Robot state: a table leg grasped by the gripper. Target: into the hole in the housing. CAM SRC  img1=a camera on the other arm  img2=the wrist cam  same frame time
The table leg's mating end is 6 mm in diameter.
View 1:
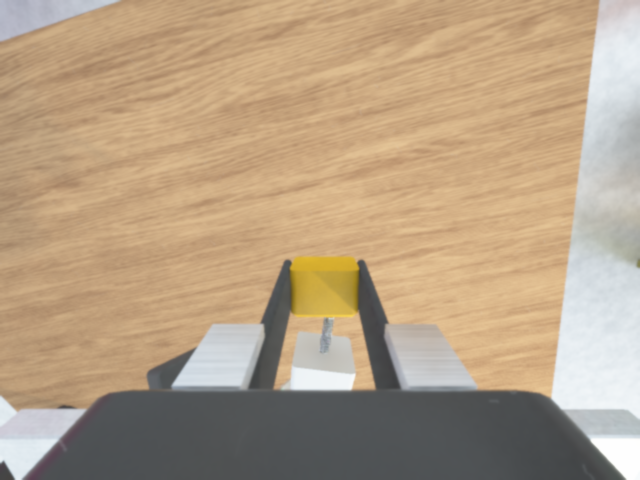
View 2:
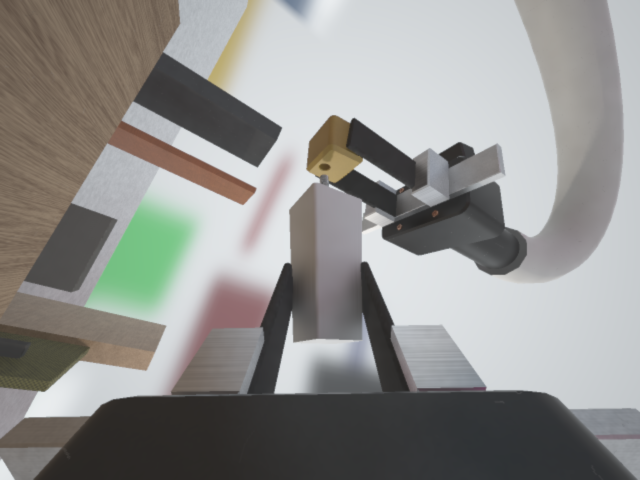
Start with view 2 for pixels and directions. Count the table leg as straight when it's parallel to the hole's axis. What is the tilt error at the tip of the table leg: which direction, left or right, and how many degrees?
Left, 4°
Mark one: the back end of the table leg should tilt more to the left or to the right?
left
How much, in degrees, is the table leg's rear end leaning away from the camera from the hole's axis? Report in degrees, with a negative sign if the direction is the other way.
-7
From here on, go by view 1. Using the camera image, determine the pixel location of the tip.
[329, 315]
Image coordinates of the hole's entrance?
[329, 302]
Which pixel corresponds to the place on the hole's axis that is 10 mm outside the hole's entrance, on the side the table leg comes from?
[329, 319]
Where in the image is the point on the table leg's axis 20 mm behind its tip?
[324, 347]
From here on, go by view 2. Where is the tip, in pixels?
[324, 177]
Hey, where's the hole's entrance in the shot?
[324, 167]
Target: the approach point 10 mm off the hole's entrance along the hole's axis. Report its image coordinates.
[323, 180]
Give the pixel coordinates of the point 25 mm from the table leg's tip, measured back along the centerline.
[324, 209]
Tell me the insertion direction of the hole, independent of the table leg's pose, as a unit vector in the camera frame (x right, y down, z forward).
[0.06, -0.94, 0.33]
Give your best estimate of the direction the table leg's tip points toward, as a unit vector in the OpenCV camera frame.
[-0.01, -0.90, 0.44]
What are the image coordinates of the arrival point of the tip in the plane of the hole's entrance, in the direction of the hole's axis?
[324, 167]
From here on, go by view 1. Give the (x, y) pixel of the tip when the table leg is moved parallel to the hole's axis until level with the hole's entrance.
[329, 302]
